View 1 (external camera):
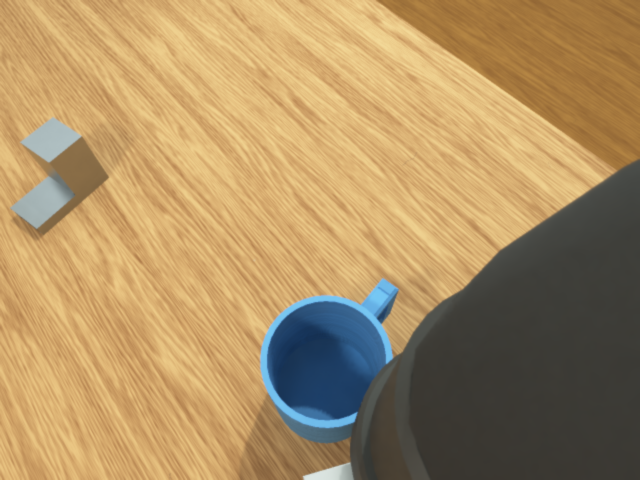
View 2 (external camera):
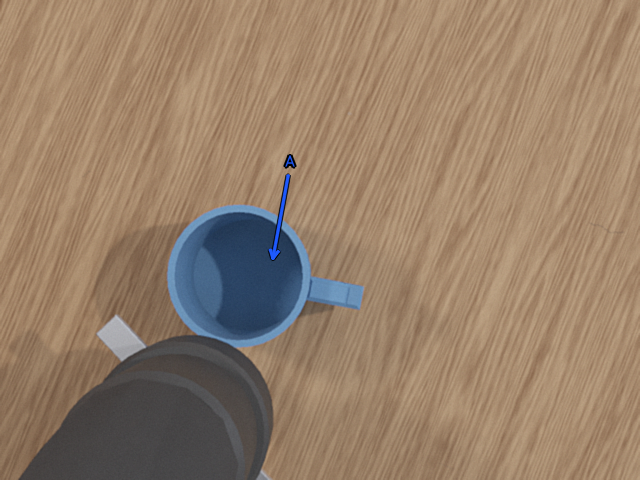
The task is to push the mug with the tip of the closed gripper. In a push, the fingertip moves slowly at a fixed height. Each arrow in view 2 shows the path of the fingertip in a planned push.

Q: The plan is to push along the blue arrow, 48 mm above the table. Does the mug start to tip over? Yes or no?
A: No
